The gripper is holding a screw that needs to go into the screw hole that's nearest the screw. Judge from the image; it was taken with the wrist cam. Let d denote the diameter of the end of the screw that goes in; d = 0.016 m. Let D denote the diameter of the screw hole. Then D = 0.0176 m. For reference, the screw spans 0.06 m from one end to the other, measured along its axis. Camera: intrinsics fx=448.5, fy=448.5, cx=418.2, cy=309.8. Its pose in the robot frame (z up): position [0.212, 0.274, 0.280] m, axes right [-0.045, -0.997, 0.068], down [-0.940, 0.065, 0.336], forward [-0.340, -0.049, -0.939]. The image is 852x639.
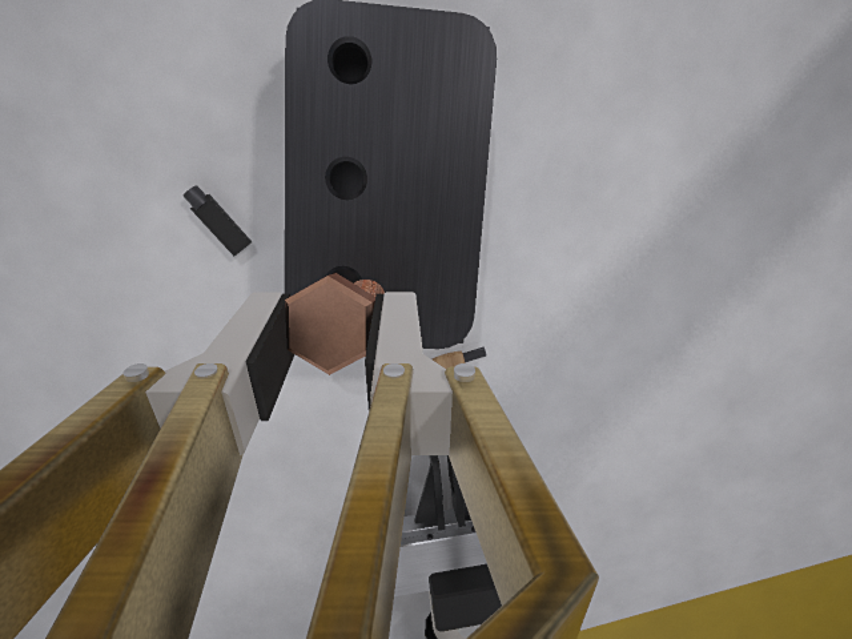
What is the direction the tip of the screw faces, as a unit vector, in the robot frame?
[-0.18, -0.13, -0.97]

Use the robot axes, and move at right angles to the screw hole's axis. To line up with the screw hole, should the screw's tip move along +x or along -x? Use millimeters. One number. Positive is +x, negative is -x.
-2.3

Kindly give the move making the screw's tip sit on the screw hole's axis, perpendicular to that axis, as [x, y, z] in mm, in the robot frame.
[-2.3, 15.0, 0.6]

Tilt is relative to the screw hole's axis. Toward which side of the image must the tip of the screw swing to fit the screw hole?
Left

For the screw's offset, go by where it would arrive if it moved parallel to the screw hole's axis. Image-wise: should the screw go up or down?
Down

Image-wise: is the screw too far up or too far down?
Too far up

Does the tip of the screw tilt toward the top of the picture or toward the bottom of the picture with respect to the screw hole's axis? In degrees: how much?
Down, 2°

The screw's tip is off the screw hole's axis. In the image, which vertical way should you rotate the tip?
Up
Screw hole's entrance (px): (343, 285)
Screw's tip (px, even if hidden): (367, 297)
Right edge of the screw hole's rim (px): (359, 285)
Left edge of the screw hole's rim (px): (326, 286)
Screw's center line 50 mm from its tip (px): (336, 320)
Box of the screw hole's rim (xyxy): [326, 269, 359, 302]
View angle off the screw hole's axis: 10°

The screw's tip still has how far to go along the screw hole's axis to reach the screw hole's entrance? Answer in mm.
Unclear from nearly end-on: roughly 54 to 80 mm. A side view would help.
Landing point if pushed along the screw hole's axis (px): (370, 279)
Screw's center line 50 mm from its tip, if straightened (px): (361, 325)
